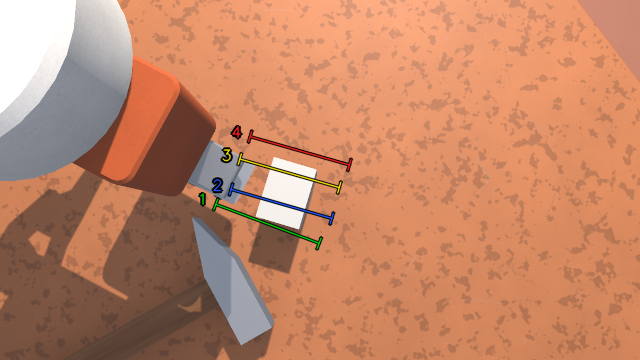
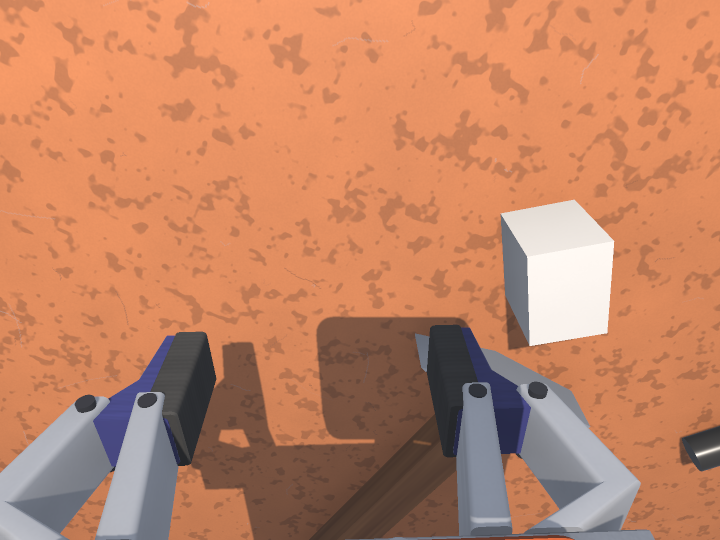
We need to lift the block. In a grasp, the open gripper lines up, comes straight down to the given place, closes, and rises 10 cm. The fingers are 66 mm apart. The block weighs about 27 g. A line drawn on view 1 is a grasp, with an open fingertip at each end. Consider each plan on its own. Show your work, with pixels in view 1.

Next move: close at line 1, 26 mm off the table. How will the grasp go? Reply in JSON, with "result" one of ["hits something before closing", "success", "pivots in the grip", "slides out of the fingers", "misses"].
Open fingertips: [215, 204] and [319, 243]
Way in: clear.
The fingers overlap it by 6 mm from their tips.
Width at the pads: 26 mm
Once gripped, the pads press on it head-on.
Weight: about 27 g
Center of mass: [287, 194], 17 mm horizontally from the middle of where it's gripped
The pads can hold that.
Answer: {"result": "success"}

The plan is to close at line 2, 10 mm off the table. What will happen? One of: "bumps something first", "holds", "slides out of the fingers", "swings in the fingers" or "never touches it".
Open fingertips: [231, 189] and [331, 218]
Way in: clear.
The fingers overlap it by 21 mm from their tips.
Width at the pads: 26 mm
Once gripped, the pads press on it head-on.
Weight: about 27 g
Center of mass: [287, 194], 6 mm horizontally from the middle of where it's gripped
The pads can hold that.
Answer: holds
